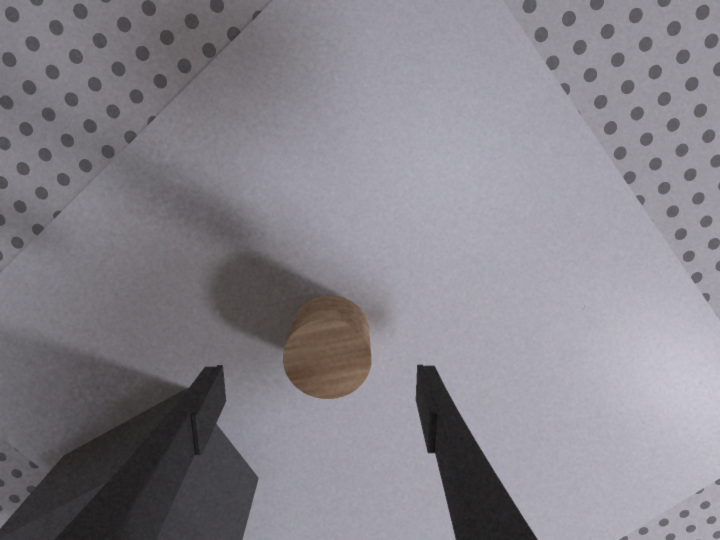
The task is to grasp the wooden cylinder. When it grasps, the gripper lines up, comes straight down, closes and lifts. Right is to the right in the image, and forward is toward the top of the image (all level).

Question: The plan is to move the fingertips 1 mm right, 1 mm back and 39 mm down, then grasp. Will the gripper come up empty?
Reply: No.

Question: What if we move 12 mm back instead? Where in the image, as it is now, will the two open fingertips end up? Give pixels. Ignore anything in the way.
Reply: (228, 415) and (414, 414)

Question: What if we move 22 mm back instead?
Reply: (230, 442) and (413, 441)
